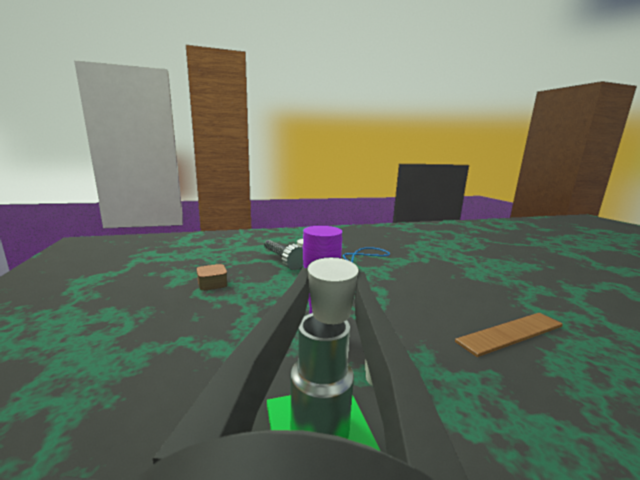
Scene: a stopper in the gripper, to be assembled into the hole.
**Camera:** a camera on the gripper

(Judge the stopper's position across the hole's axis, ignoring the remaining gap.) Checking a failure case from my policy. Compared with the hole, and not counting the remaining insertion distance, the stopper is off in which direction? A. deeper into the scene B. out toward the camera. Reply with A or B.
B
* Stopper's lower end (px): (331, 312)
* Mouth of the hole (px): (324, 325)
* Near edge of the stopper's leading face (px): (331, 324)
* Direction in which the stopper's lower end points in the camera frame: [-0.02, 0.93, 0.37]
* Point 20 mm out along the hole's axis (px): (325, 294)
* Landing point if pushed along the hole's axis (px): (330, 328)
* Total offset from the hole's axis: 4.5 mm
